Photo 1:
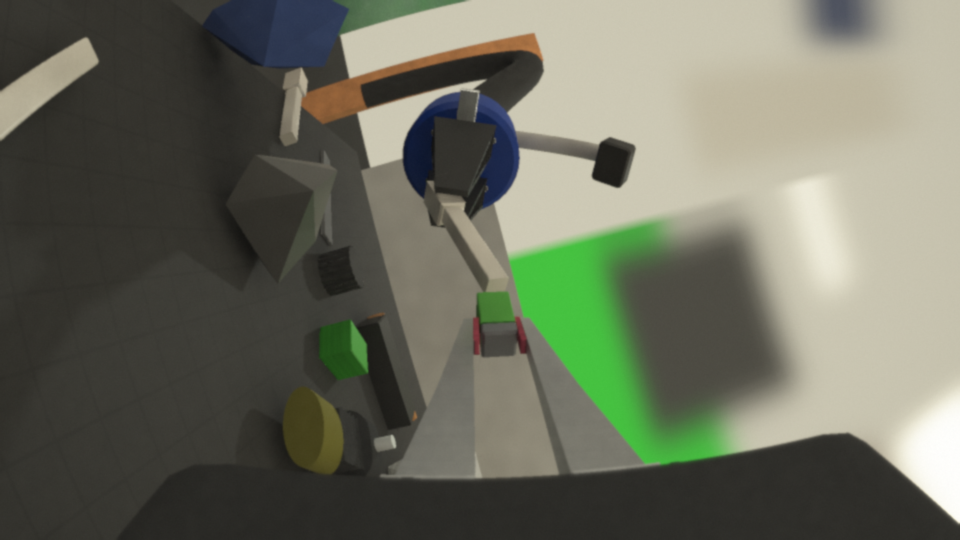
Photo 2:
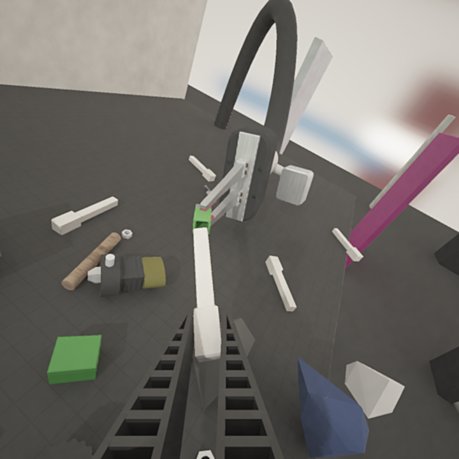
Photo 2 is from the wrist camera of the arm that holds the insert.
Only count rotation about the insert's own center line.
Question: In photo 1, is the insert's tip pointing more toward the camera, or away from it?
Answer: Toward
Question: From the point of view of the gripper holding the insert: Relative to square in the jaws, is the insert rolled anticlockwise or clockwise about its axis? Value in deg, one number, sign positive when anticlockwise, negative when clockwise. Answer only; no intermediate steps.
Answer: 1
